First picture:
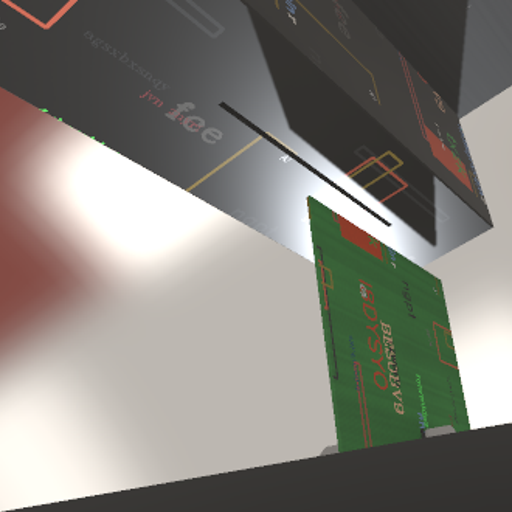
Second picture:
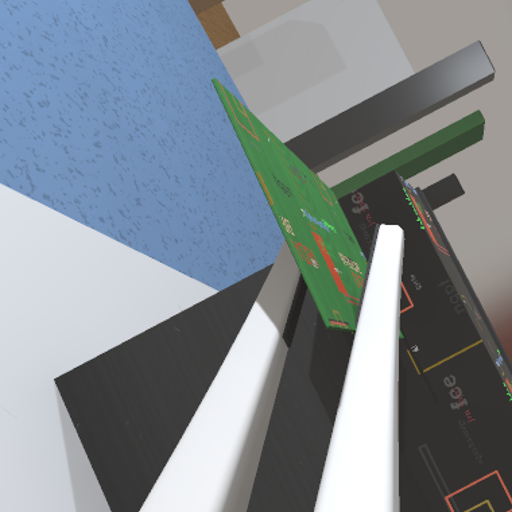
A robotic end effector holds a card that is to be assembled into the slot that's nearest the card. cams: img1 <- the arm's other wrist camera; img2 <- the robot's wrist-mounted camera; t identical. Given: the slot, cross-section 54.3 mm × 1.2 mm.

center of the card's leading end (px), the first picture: (382, 243)
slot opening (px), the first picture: (317, 173)
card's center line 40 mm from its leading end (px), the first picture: (409, 402)
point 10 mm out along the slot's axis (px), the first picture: (325, 210)
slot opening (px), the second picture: (400, 329)
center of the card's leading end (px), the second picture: (366, 264)
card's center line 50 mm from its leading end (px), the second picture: (323, 235)
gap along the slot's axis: 6.5 mm
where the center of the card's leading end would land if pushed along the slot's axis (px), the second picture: (372, 265)
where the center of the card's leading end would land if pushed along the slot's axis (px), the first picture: (377, 221)
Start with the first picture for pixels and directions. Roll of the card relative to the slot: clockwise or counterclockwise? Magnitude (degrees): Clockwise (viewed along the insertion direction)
0 degrees
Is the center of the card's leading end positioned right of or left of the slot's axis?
right
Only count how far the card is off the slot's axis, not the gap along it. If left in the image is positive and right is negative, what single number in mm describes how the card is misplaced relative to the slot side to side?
-10.8 mm
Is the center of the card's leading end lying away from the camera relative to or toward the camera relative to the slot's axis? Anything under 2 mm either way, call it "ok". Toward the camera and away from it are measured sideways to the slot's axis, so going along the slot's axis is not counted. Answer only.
away
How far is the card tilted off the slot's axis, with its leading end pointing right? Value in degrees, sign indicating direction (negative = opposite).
3
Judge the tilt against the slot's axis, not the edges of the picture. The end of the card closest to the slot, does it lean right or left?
It leans right.
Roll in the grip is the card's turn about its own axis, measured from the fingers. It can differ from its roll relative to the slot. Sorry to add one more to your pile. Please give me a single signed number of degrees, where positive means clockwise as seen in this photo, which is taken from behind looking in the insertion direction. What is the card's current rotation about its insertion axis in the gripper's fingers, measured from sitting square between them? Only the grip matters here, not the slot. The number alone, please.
-30
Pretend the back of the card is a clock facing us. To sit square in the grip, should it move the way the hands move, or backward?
It should move the way the hands move, 30°.
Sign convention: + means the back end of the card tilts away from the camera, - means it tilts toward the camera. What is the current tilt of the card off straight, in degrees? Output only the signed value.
+4
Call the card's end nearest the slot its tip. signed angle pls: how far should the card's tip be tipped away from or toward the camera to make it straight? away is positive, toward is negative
+4°
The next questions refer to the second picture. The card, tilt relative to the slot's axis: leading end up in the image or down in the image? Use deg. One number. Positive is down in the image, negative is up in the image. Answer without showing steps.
4
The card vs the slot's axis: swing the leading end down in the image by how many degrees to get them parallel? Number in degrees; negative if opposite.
-4
